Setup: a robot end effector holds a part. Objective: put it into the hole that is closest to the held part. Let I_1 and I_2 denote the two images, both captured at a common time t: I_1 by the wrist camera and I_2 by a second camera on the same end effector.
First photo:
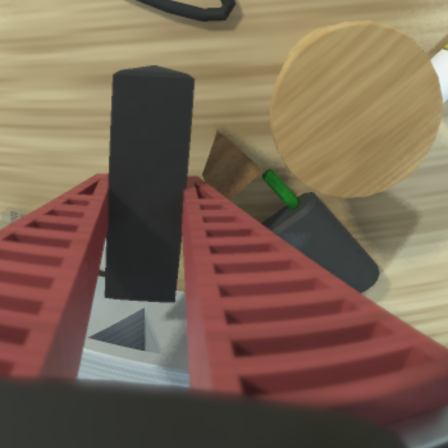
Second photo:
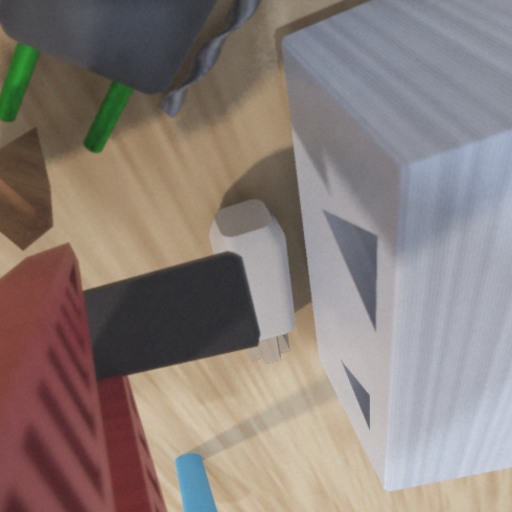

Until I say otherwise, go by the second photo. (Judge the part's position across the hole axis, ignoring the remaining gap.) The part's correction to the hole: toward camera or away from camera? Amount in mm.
Away from camera, 1.3 mm.
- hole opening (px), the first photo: (132, 332)
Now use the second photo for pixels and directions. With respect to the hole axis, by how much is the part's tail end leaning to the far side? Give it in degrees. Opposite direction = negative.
1
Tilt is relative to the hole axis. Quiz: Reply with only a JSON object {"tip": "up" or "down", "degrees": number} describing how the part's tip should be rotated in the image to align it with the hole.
{"tip": "up", "degrees": 3}
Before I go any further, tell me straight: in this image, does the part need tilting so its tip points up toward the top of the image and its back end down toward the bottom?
Yes
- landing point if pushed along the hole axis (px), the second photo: (354, 247)
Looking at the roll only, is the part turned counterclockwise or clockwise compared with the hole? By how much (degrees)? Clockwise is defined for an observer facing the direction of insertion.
counterclockwise, 14°
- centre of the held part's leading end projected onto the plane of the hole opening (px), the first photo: (139, 333)
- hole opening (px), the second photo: (356, 259)
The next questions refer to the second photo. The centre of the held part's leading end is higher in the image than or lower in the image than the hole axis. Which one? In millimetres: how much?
higher, 1.9 mm
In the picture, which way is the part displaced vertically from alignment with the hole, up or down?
Up
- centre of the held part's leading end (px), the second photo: (245, 281)
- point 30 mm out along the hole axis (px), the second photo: (189, 309)
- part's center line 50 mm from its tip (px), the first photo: (150, 143)
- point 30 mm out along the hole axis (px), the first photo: (133, 263)
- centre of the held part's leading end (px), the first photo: (140, 292)
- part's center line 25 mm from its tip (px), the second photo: (115, 315)
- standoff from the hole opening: 18.8 mm
